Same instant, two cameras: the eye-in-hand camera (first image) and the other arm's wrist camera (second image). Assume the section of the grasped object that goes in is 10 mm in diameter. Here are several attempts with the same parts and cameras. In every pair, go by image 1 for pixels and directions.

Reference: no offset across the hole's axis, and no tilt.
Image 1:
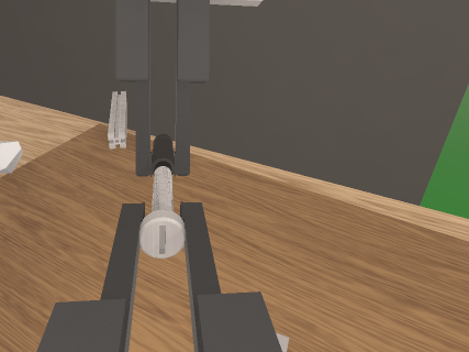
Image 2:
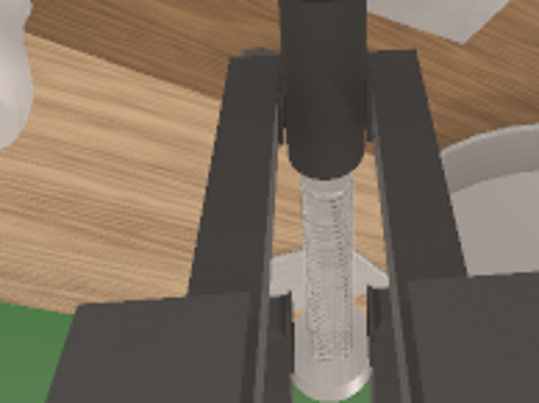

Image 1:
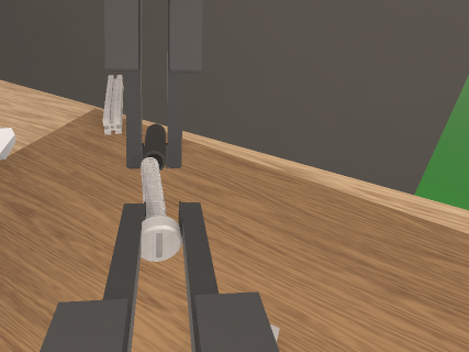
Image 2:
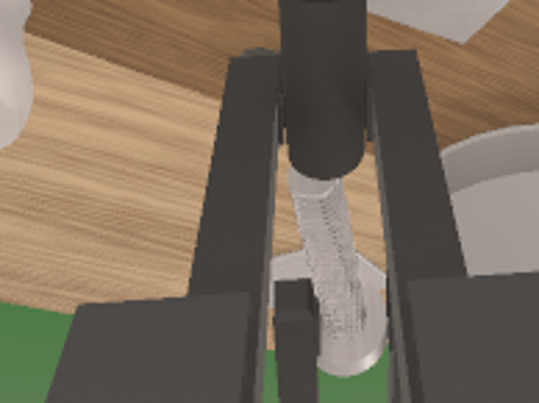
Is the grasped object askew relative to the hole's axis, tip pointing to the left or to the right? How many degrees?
Left, 6°

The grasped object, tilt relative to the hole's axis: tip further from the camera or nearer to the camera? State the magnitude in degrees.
Nearer, 5°

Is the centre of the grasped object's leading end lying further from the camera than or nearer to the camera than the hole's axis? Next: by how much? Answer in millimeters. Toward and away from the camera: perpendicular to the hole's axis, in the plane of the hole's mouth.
Nearer, 0.8 mm

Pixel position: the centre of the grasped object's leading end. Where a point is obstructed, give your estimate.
(149, 164)

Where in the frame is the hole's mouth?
(154, 162)

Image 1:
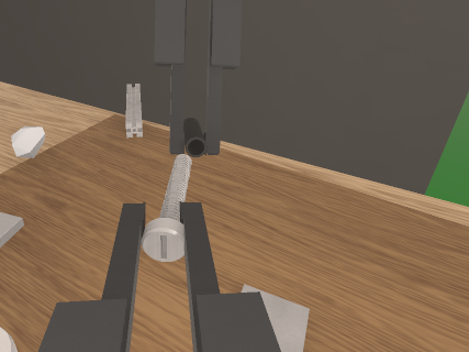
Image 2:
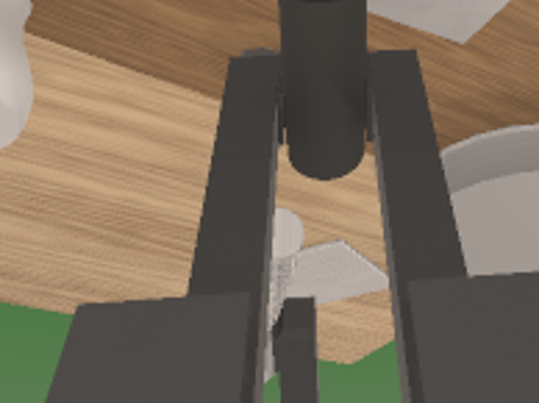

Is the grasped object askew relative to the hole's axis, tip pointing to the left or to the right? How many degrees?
Right, 12°

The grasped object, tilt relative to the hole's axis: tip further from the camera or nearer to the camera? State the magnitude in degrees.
Nearer, 9°

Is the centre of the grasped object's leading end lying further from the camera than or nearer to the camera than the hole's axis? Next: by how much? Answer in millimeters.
Nearer, 2.1 mm

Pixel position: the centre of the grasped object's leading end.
(183, 161)

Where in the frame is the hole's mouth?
(196, 147)

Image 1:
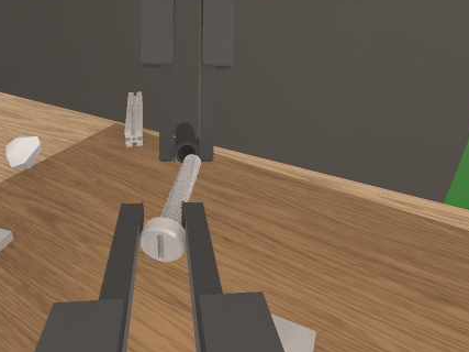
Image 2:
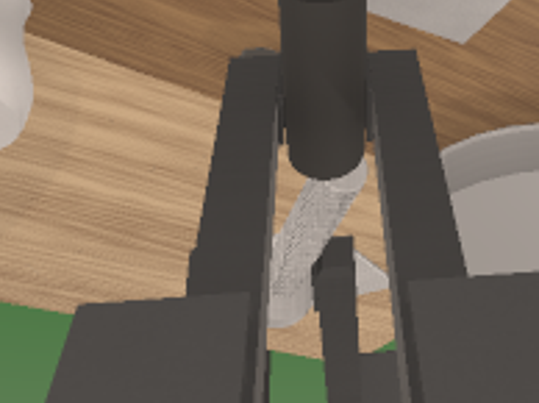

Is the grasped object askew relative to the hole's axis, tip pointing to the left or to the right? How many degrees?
Right, 16°

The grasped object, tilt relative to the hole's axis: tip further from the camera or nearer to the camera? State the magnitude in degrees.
Nearer, 12°

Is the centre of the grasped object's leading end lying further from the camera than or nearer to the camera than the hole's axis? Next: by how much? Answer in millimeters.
Further, 2.5 mm

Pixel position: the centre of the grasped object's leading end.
(192, 161)

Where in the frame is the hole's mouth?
(186, 153)
